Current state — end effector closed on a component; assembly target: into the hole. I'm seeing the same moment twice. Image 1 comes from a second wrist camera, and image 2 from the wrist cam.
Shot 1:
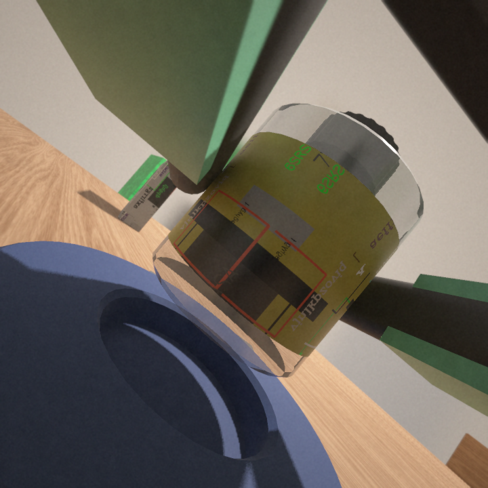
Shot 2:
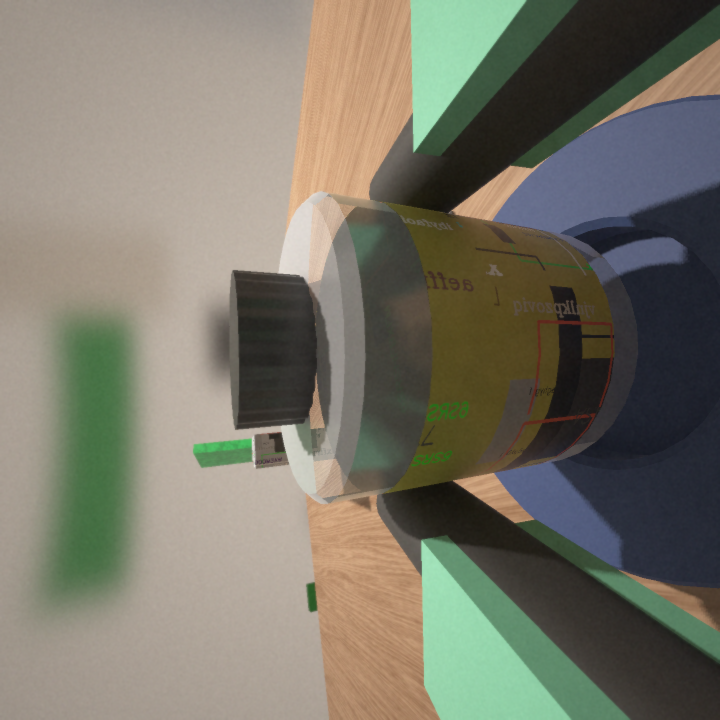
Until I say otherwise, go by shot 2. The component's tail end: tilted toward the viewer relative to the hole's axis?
Yes
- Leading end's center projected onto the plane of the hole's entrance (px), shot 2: (561, 347)

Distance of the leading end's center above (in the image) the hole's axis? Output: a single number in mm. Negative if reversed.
-0.4
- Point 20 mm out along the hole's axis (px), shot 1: (235, 301)
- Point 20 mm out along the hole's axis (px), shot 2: (519, 346)
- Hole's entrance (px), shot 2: (579, 345)
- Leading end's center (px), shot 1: (221, 308)
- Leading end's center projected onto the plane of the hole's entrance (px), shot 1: (194, 343)
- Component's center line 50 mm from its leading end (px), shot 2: (344, 349)

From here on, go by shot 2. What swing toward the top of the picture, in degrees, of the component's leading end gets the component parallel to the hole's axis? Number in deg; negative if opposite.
1
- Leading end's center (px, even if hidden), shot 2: (519, 348)
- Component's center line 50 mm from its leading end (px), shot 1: (316, 196)
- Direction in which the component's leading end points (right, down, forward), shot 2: [0.92, -0.02, 0.39]

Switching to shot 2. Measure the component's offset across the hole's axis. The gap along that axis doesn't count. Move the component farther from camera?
No

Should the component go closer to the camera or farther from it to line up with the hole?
Closer
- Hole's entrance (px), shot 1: (195, 353)
